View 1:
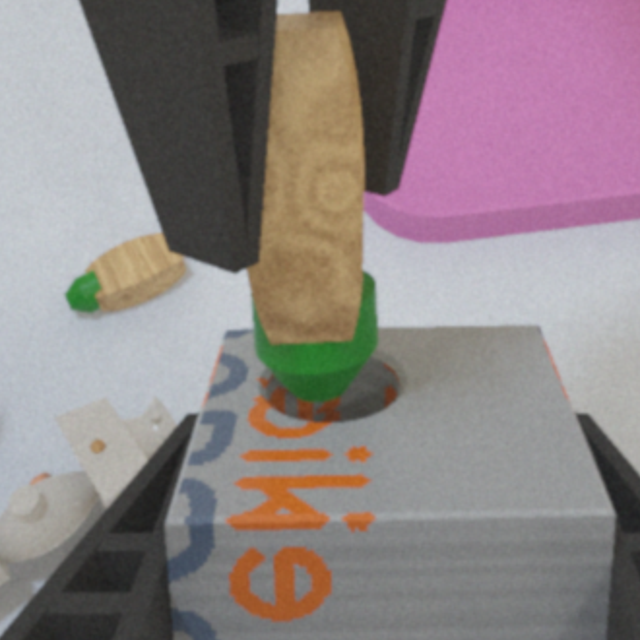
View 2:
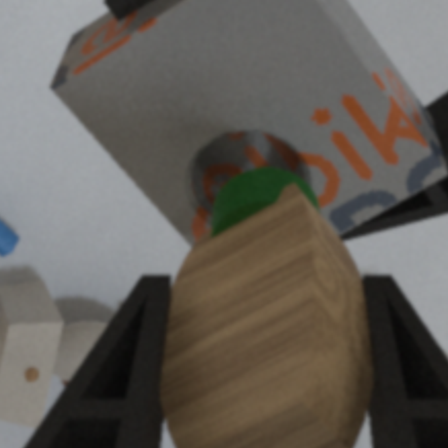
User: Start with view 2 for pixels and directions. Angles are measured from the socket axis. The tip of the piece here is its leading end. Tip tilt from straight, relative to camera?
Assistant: 2° toward the camera.
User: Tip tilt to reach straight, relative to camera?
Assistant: 2° away from the camera.
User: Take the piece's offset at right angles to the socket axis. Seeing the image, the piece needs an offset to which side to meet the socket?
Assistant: The left
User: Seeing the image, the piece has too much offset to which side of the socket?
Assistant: The right
